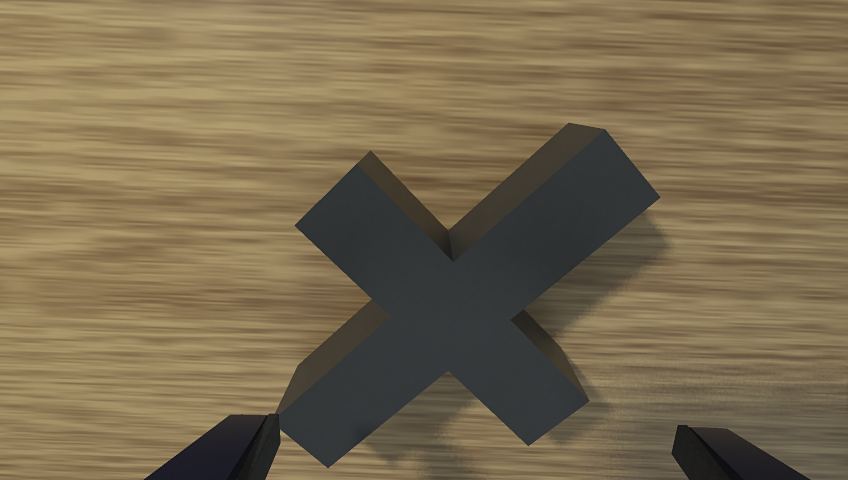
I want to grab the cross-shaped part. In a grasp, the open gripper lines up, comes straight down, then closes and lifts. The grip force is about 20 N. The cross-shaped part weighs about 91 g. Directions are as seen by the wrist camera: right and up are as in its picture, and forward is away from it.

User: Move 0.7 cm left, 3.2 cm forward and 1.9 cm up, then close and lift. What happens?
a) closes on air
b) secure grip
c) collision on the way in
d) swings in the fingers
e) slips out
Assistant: b
